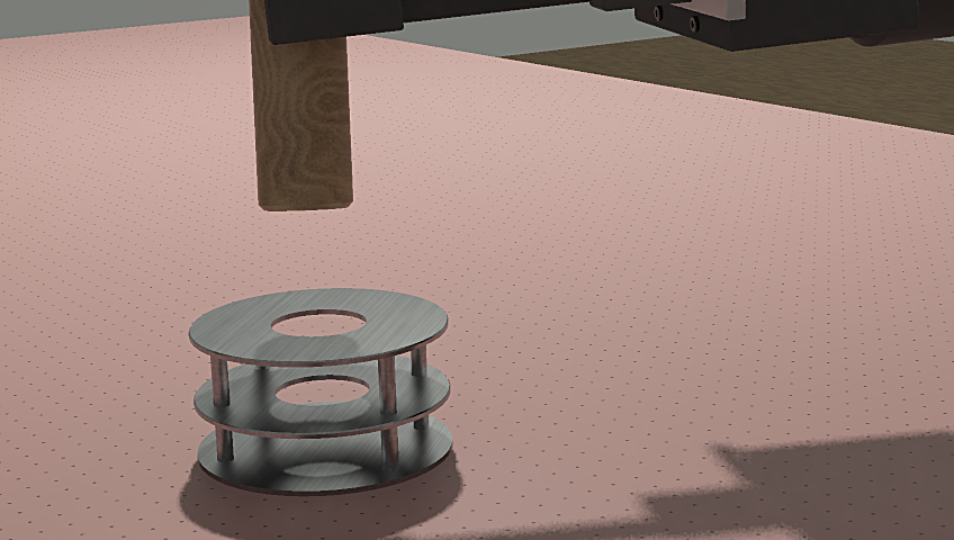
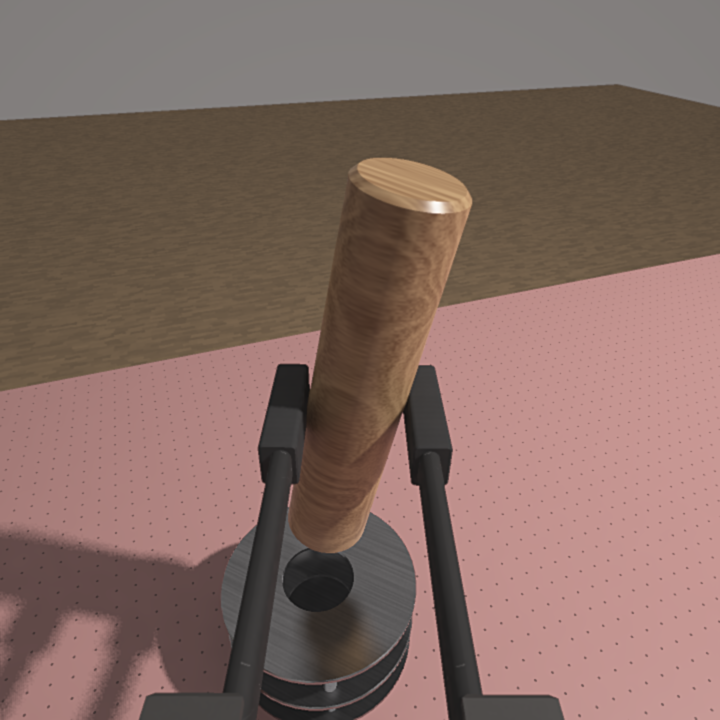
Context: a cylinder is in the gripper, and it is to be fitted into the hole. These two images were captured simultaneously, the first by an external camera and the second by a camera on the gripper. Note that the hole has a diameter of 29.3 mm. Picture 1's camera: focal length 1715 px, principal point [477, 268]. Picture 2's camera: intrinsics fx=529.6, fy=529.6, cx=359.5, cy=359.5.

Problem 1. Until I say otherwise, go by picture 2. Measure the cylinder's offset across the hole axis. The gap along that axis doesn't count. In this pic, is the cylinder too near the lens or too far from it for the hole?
Too far

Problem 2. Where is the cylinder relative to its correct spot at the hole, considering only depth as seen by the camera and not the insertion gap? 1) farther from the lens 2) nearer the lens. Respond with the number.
1

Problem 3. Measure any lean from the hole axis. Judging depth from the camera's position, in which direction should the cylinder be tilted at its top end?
Away from the camera's position

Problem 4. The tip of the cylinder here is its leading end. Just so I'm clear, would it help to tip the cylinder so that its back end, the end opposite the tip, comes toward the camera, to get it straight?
No

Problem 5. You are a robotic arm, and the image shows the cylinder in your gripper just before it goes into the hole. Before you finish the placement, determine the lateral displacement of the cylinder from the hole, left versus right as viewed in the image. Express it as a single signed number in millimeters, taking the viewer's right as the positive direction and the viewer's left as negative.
+4.1 mm

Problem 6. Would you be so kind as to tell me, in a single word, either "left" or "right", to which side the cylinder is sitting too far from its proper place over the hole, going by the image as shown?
right

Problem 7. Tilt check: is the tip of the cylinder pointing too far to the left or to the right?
left
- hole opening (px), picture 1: [318, 322]
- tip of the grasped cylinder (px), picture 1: [306, 209]
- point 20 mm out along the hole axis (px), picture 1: [315, 259]
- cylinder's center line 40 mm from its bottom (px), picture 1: [300, 75]
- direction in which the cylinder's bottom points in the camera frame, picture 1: [0.04, 1.00, 0.08]
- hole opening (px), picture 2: [318, 577]
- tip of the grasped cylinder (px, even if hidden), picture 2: [326, 520]
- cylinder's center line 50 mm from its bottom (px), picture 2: [349, 426]
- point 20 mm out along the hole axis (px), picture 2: [316, 547]
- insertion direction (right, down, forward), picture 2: [-0.01, 0.81, 0.59]
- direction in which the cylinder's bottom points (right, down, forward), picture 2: [-0.19, 0.78, 0.60]
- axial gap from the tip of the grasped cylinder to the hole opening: 34.8 mm
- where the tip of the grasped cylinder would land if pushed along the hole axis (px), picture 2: [328, 574]
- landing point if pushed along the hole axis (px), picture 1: [312, 319]
